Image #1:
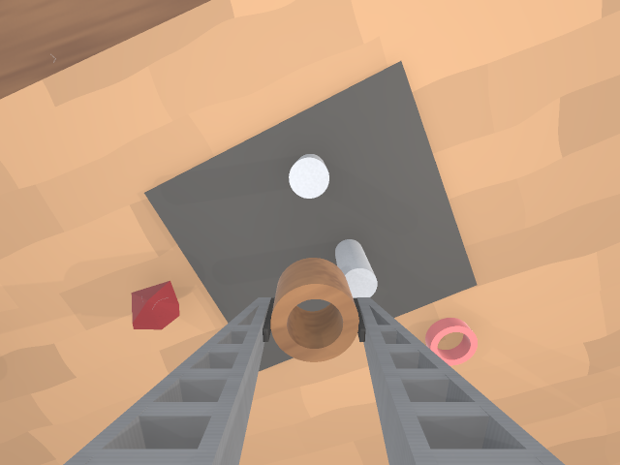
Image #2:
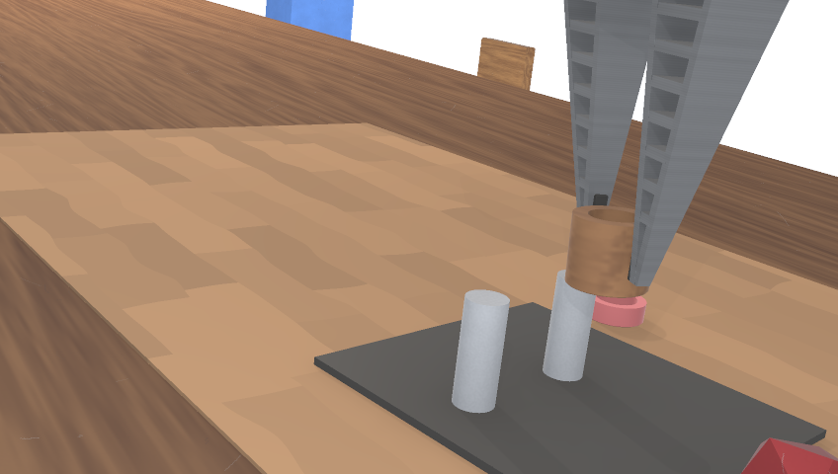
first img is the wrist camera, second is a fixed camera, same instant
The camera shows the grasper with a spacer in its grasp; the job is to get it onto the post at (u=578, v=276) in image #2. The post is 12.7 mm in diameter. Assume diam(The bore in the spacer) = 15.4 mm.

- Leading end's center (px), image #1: x=312, y=291
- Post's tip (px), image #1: x=359, y=284
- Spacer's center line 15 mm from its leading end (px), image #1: x=314, y=313
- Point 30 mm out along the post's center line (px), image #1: x=376, y=337
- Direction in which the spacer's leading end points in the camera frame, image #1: [-0.04, -0.28, 0.96]
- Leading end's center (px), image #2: x=606, y=284
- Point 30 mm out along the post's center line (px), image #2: x=593, y=182
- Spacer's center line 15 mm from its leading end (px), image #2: x=612, y=235
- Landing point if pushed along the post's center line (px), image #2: x=604, y=295
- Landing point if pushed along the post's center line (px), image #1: x=312, y=286
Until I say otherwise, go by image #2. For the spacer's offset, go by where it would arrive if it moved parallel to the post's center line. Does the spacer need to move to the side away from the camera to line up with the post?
Yes
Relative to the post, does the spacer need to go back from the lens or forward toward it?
Back from the lens, 14 mm.
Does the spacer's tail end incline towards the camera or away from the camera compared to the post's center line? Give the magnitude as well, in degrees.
1° away
